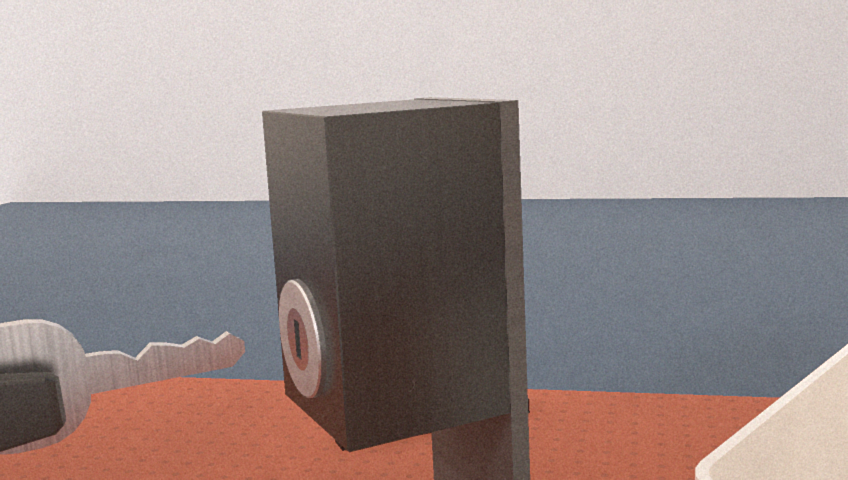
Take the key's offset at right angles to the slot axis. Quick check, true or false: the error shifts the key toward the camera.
False

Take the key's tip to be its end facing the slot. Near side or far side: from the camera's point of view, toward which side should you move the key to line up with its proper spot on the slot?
Near side

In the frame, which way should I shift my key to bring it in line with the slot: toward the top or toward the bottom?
bottom

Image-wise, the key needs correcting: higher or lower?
Lower
